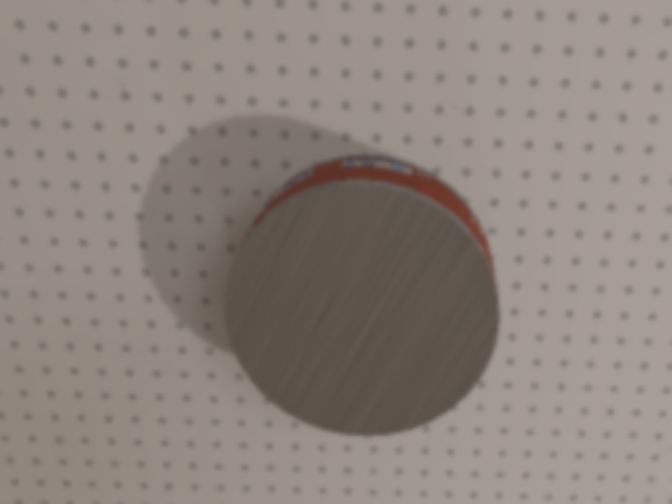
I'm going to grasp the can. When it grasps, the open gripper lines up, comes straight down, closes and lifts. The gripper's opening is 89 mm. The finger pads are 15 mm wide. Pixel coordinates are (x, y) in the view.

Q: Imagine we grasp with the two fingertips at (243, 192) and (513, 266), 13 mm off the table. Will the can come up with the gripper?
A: Yes.
